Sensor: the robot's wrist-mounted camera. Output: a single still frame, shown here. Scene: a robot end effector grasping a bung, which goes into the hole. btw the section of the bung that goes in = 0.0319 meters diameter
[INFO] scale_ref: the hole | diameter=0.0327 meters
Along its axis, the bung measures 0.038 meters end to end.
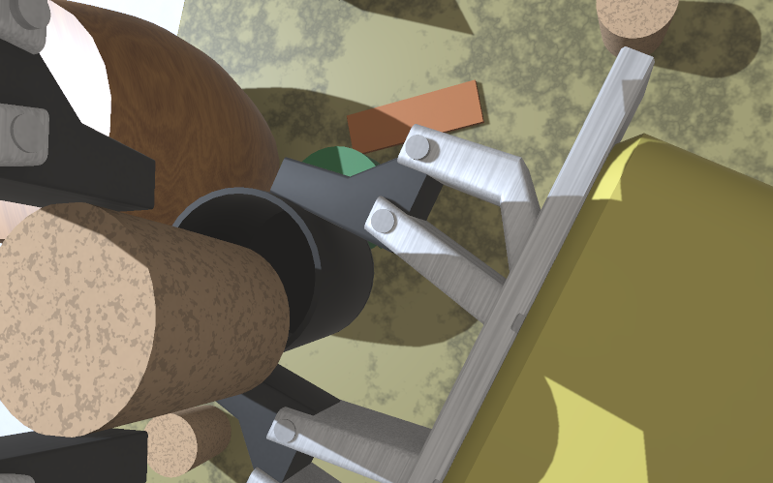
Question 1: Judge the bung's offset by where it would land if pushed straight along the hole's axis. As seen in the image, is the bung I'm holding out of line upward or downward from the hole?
downward
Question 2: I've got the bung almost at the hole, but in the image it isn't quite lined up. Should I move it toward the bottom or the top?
top
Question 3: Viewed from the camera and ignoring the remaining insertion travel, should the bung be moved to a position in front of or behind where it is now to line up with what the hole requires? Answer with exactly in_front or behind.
in_front
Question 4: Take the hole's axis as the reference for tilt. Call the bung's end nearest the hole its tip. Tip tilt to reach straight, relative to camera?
9° away from the camera.
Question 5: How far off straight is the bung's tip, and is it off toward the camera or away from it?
9°, toward the camera
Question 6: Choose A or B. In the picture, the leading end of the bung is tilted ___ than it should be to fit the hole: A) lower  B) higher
A
